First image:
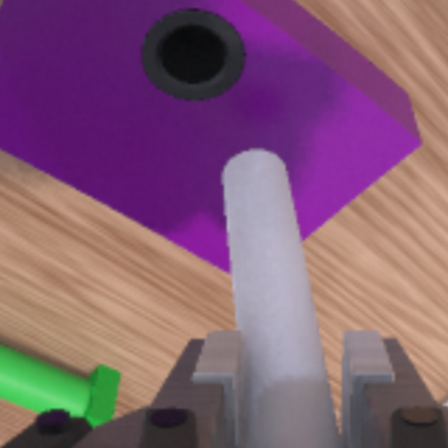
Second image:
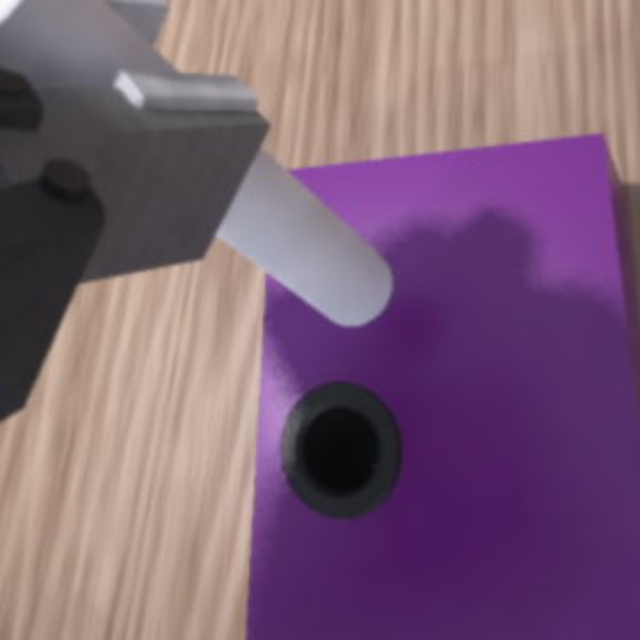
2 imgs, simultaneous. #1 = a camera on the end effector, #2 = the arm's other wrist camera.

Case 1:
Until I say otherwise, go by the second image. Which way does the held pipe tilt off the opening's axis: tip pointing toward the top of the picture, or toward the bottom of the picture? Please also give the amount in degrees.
3° down

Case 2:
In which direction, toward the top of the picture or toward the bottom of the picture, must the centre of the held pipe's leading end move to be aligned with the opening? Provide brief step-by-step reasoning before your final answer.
Tip at [354, 286], opening at [337, 447]
Gap along the axis ≈ 16.2 mm
Pushed straight in, it lands at [382, 307]
Its miss has a component of 145.1 px toward the top of the picture
Scale that way ≈ 5.11 px/mm
Offset = 145.1 / 5.11 = 28.4 mm
Answer: Down

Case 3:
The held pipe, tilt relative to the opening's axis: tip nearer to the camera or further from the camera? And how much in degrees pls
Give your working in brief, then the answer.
If it were straight, the held pipe would be seen about 25° from end-on
It's seen about 32° from end-on
Its tail end leans 32 - 25 = 7° further from the camera, so its tip points nearer to the camera
Answer: 7° nearer
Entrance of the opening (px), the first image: [192, 57]
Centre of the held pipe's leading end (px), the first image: [254, 175]
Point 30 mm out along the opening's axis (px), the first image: [176, 120]
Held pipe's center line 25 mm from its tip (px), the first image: [264, 243]
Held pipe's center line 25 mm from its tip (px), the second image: [292, 235]
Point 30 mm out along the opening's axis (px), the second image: [272, 425]
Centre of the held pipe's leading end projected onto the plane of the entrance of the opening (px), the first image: [256, 140]

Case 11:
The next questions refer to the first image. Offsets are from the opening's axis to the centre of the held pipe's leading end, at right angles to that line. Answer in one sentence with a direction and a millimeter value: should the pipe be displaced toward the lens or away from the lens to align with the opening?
It should be displaced 21.7 mm toward the lens.

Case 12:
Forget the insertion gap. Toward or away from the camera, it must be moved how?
Toward the camera

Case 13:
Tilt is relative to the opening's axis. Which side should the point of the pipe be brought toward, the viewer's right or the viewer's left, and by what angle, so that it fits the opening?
The viewer's right, 7°
